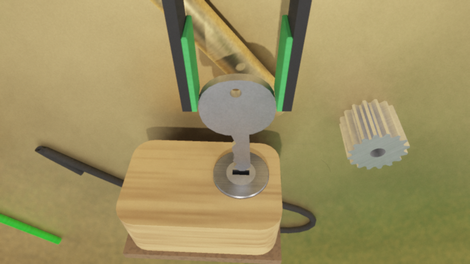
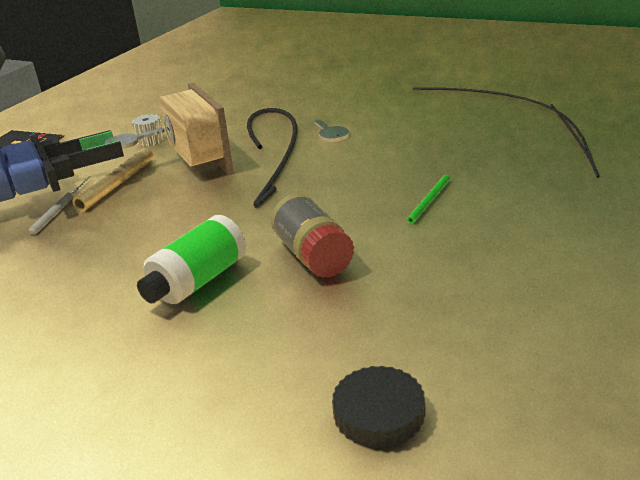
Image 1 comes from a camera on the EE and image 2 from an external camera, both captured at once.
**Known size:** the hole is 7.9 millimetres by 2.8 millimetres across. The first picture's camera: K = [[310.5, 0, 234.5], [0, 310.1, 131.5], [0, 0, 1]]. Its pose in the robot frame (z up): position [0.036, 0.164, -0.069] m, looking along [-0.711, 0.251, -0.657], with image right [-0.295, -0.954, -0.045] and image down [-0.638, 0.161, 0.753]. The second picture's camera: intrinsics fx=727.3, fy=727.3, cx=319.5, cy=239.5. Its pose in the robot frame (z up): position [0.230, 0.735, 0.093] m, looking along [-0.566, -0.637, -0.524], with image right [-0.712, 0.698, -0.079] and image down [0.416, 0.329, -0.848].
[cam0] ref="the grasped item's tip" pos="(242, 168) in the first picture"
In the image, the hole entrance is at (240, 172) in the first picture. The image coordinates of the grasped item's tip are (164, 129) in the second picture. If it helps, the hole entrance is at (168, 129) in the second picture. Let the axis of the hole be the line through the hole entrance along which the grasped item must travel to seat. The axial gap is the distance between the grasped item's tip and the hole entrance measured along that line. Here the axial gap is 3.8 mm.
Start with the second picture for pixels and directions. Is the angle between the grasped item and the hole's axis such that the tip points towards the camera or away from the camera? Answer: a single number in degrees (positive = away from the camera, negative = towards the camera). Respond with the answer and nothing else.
3
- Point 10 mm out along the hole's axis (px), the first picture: (241, 159)
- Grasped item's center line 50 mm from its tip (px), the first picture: (235, 82)
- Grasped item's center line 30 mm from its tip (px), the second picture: (131, 139)
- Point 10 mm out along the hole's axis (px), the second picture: (157, 132)
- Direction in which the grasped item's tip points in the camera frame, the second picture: [0.85, -0.33, 0.40]
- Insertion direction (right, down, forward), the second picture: [0.88, -0.30, 0.36]
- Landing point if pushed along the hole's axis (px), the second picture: (168, 128)
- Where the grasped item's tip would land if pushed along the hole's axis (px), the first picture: (242, 173)
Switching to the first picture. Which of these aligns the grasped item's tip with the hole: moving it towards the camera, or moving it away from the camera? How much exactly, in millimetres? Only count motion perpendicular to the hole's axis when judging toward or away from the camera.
Away, 0.4 mm
